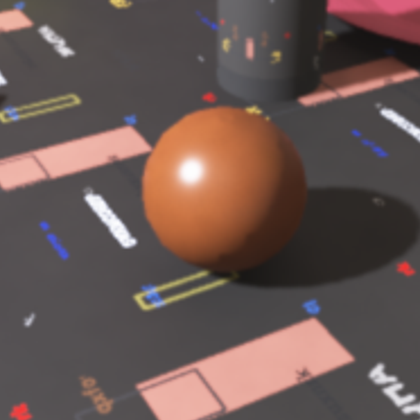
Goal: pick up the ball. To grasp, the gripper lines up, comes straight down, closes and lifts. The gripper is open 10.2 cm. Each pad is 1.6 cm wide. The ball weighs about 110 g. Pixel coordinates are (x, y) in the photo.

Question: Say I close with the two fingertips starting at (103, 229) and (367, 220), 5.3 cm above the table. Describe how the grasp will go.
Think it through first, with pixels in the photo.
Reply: Way in: clear.
Between the pads: nothing. They close 1.1 cm to the side of it.
Answer: The fingers miss it, and close on air.
